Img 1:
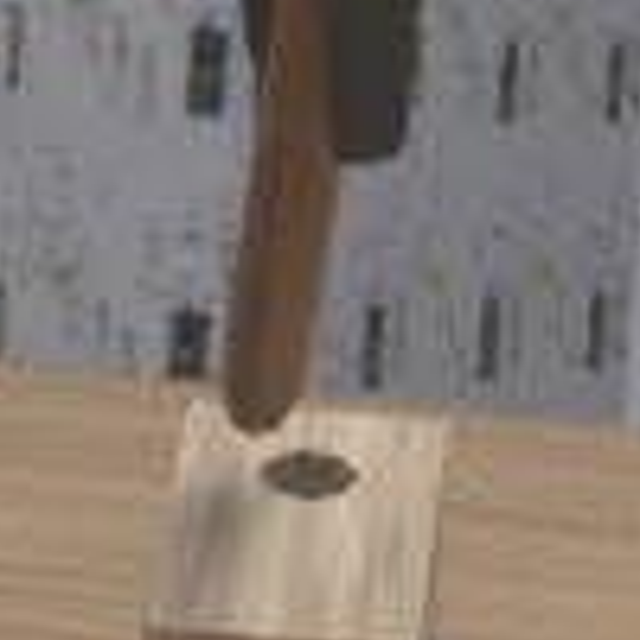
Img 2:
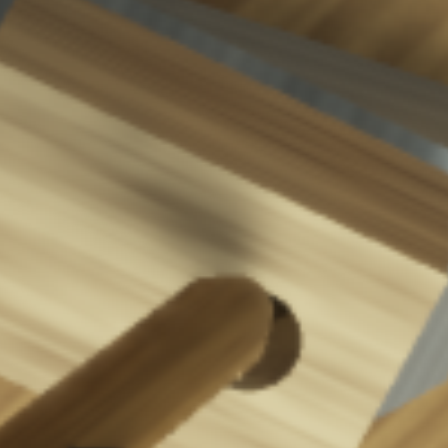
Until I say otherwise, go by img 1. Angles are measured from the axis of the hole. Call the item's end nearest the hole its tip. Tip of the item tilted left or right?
Left
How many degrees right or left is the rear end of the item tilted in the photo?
5° right.
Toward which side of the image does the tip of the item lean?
Left
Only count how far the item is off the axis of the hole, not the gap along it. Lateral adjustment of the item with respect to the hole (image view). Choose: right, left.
Right
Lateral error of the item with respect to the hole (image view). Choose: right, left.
Left
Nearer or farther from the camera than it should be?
nearer
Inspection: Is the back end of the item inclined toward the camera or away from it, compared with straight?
The back end is inclined 16° toward the camera.
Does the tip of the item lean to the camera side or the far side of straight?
It leans to the far side, by 16°.
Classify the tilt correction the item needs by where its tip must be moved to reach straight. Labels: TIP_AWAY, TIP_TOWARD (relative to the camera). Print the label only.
TIP_TOWARD
